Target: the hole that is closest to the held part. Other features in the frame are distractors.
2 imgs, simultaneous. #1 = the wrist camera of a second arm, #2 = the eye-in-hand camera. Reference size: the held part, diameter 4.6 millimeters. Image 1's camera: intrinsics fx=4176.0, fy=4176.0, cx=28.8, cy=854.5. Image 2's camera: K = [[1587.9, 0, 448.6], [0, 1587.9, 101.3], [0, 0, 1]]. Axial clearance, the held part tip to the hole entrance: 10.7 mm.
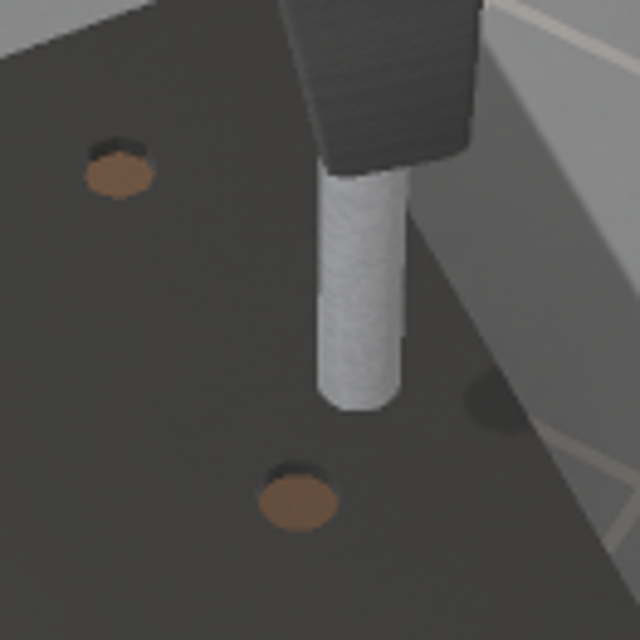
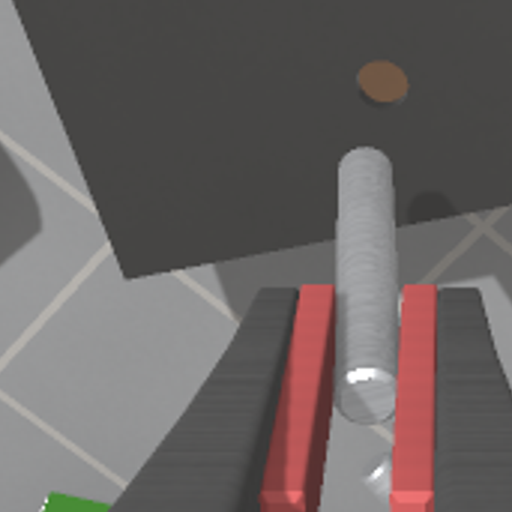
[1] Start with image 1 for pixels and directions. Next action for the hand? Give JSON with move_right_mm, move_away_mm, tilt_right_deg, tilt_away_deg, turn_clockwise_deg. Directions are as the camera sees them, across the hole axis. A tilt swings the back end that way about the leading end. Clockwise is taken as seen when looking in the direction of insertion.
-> {"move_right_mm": -3.1, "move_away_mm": -0.7, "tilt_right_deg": 2, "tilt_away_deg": -9, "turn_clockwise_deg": 0}
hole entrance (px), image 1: [298, 495]
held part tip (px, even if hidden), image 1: [358, 386]
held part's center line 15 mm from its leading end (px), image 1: [363, 194]
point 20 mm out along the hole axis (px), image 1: [307, 298]
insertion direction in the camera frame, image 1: [0.03, 0.45, 0.89]
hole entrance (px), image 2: [381, 85]
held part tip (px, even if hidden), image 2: [365, 168]
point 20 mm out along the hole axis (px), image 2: [346, 186]
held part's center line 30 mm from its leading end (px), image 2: [368, 369]
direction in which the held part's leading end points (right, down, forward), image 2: [-0.05, -0.42, 0.91]
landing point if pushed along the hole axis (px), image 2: [382, 116]
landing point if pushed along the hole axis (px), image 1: [351, 487]
